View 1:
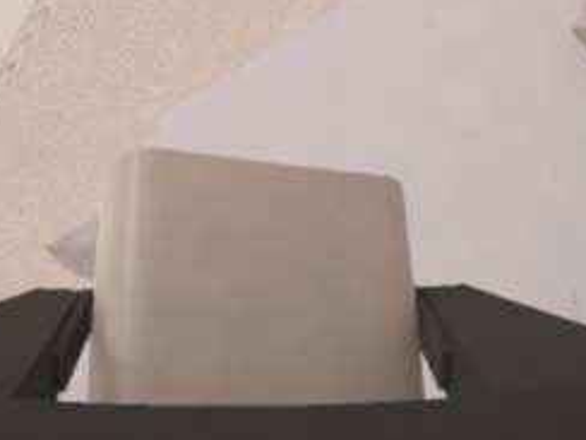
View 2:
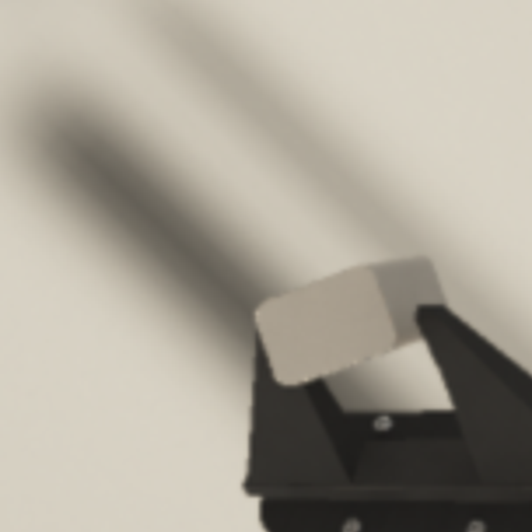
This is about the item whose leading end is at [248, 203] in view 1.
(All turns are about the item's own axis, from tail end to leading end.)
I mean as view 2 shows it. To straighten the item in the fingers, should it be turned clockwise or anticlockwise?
clockwise

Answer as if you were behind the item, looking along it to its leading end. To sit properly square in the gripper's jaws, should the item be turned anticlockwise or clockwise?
anticlockwise

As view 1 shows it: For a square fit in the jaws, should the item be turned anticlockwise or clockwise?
anticlockwise

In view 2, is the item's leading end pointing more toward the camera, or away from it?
toward

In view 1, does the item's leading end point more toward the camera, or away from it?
away
